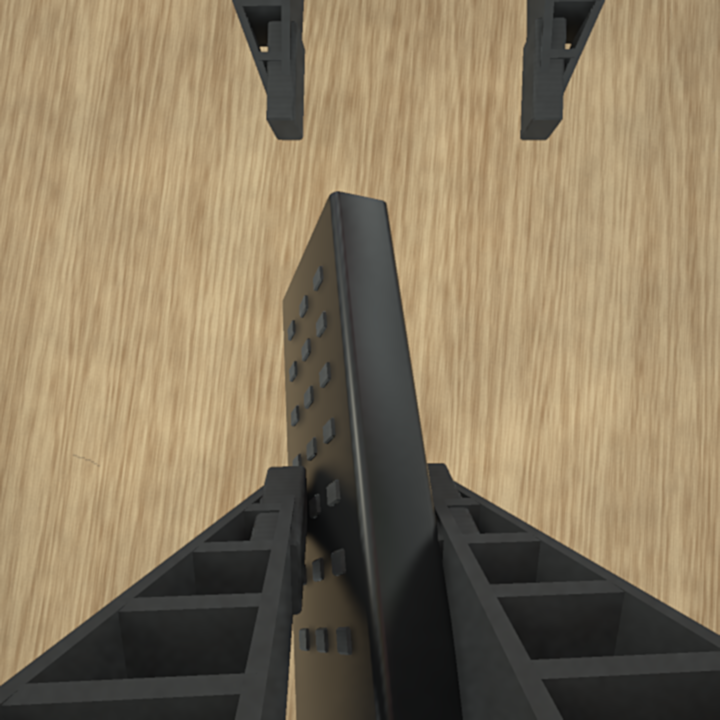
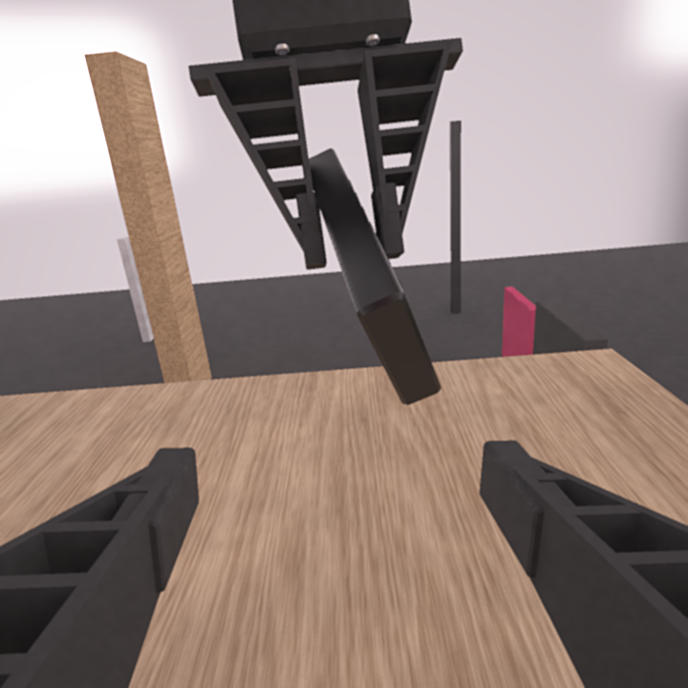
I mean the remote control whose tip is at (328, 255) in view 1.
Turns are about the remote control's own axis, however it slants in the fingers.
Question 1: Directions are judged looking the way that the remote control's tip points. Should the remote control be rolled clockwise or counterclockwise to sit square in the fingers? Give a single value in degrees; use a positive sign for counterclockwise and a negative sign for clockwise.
18.3

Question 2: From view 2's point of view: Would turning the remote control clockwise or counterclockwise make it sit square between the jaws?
clockwise
